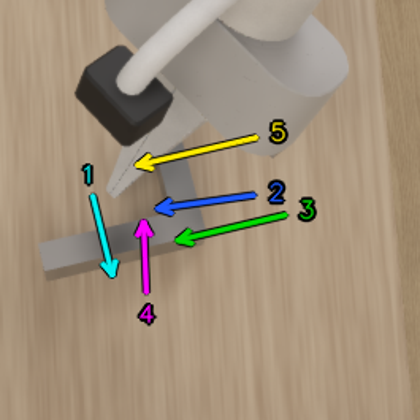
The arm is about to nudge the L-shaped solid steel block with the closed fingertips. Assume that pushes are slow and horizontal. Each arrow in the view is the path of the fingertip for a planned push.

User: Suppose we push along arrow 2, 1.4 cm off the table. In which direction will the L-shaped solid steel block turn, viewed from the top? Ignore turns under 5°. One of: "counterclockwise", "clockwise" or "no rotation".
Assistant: no rotation
